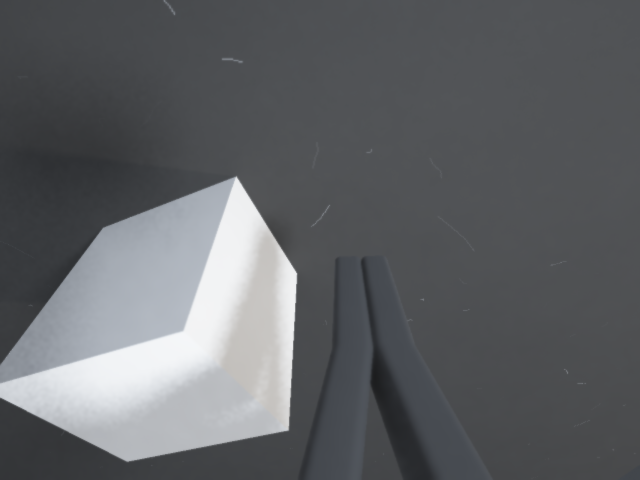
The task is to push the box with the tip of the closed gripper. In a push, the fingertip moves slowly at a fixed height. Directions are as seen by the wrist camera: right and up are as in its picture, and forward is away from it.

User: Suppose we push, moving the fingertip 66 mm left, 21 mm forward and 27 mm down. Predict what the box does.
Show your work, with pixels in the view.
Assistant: The push goes from (359, 279) to (169, 347).
In the view, it goes mostly left.
The center of mass is at (183, 315). Projected to the push's height, it's at (161, 375).
The push's line passes above the center of mass.
Pushing left, above the center of mass, turns it counterclockwise.
Answer: It slides, and turns counterclockwise by about 10° (seen from above).

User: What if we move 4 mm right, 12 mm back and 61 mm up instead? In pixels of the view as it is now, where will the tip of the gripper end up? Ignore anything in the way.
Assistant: (380, 58)

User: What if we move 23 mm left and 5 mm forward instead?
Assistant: (284, 277)

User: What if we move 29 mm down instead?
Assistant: (359, 373)

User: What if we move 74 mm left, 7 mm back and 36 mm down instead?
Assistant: (102, 409)
